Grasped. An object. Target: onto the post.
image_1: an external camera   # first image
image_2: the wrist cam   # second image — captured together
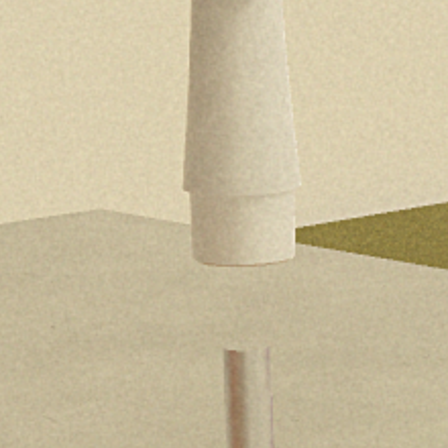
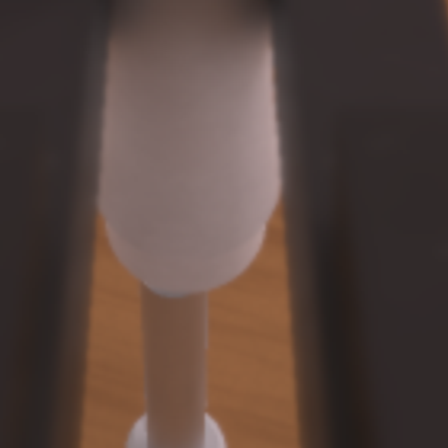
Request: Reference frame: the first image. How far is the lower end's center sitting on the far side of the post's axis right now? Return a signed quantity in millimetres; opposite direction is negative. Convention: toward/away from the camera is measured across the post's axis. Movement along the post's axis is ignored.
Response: -1.2
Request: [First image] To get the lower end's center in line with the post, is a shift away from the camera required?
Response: yes
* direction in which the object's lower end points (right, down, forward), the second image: [-0.01, 0.49, 0.87]
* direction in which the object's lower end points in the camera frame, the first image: [0.02, 0.99, 0.12]
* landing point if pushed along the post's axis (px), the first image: (246, 347)
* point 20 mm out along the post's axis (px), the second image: (172, 153)
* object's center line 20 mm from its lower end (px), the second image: (187, 95)
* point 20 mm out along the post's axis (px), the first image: (240, 169)
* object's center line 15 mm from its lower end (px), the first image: (239, 124)
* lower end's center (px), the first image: (243, 257)
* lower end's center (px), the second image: (185, 220)
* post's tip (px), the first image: (246, 345)
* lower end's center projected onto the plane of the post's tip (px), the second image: (185, 273)
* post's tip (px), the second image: (174, 264)
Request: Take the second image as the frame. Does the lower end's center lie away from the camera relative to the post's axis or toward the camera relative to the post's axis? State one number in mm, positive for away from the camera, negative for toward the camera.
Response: -0.7
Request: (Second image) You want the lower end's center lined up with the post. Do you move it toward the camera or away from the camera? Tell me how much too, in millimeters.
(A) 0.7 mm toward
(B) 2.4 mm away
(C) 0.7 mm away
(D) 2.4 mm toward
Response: C
